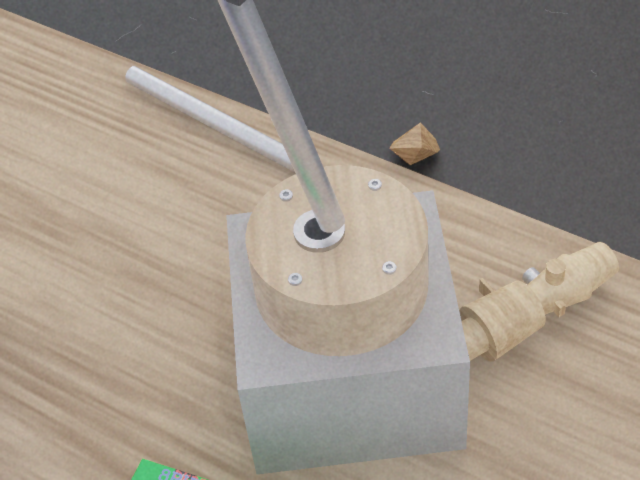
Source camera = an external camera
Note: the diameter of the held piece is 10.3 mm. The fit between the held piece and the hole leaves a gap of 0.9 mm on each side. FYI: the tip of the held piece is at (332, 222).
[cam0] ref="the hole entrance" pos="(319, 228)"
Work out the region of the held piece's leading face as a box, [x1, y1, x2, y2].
[319, 211, 345, 232]
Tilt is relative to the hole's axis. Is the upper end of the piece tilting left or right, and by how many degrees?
Left, 12 degrees
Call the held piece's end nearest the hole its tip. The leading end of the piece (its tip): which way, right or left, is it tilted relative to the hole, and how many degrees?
Right, 12°
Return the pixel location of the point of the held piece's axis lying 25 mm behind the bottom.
(313, 179)
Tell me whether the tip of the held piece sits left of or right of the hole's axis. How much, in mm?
5.4 mm right
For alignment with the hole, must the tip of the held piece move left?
Yes
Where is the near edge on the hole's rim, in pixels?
(320, 240)
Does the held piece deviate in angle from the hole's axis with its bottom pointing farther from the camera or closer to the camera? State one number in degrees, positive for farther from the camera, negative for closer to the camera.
-1
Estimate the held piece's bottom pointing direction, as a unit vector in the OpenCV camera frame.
[0.28, 0.62, 0.73]
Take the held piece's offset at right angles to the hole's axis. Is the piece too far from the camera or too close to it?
Too close to the camera, by 4.9 mm.
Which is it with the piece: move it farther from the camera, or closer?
Move it farther from the camera, 4.9 mm.
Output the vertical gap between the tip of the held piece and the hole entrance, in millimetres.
8.6
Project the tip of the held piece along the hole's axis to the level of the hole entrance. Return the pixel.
(333, 236)
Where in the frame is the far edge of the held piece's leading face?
(331, 212)
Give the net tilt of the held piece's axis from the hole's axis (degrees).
12
